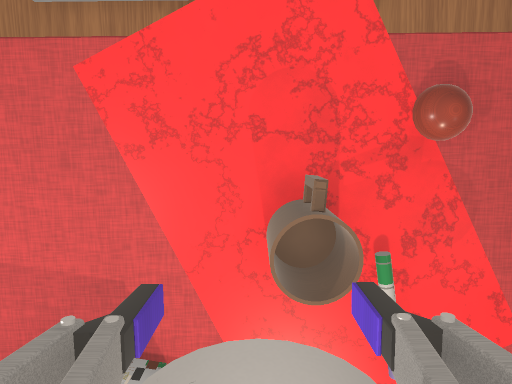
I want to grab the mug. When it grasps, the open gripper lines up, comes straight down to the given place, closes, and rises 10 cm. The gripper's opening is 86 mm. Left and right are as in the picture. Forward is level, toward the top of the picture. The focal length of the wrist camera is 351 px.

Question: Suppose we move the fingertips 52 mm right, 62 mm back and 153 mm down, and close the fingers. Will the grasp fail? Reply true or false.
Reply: true
